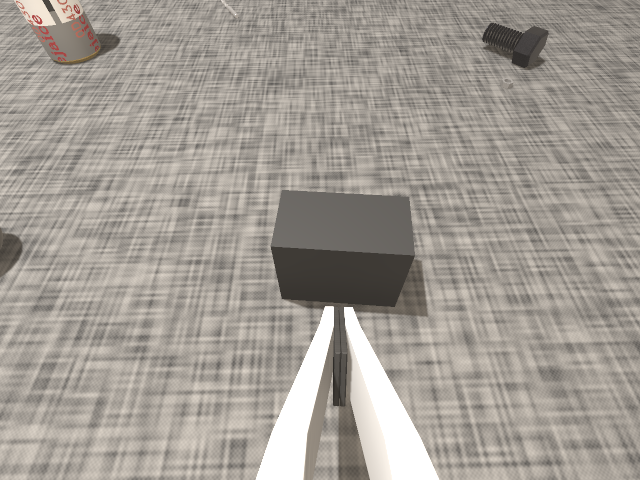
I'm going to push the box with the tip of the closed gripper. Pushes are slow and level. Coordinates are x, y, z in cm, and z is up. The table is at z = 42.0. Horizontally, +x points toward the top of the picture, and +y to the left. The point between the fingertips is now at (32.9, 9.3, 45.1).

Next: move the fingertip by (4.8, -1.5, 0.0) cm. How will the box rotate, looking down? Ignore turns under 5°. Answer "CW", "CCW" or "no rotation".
CCW

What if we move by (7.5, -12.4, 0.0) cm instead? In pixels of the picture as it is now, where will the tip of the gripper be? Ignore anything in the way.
(542, 207)

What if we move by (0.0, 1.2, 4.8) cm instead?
(310, 278)

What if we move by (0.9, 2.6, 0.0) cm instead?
(284, 311)

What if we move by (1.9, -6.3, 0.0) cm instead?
(462, 292)

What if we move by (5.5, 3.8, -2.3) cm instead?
(272, 258)

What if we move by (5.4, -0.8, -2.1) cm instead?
(347, 256)

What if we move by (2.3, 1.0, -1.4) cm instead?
(318, 297)
